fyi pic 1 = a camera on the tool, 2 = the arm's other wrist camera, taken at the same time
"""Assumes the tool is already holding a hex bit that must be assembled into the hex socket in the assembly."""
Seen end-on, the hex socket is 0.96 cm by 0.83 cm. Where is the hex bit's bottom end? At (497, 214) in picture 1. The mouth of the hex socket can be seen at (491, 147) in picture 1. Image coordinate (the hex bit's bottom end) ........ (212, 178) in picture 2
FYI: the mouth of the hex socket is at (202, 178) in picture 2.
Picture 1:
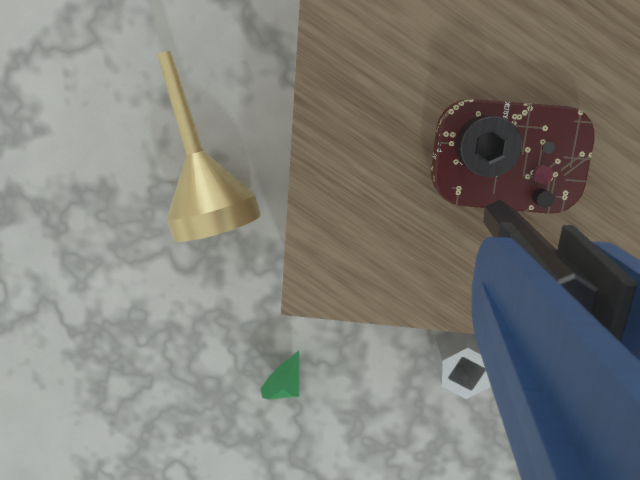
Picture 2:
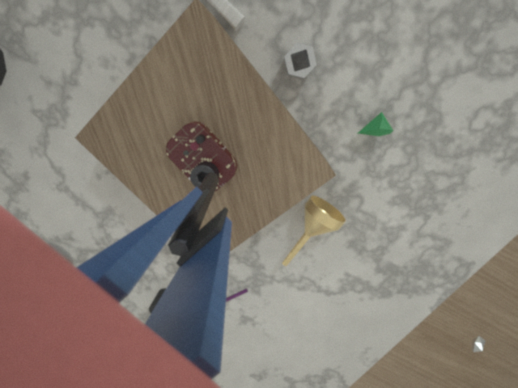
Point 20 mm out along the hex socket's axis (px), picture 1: (506, 152)
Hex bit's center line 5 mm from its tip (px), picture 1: (500, 218)
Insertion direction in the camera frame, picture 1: [0.07, -0.25, 0.97]
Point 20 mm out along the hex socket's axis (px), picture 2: (195, 187)
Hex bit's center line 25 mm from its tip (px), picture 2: (204, 195)
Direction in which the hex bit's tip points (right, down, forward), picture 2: [0.02, -0.43, 0.90]
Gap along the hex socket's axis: 28 mm
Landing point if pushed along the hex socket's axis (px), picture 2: (221, 166)
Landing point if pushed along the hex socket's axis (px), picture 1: (478, 197)
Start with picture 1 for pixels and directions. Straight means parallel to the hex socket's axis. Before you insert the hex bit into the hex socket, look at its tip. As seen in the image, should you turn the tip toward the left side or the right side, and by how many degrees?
The left side, 4 degrees
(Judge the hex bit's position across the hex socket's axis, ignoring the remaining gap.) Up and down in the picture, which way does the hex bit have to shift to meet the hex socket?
Up
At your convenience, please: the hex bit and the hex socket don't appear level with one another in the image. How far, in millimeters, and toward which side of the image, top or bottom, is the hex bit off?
Toward the bottom, 17 mm
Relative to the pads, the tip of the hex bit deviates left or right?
Right
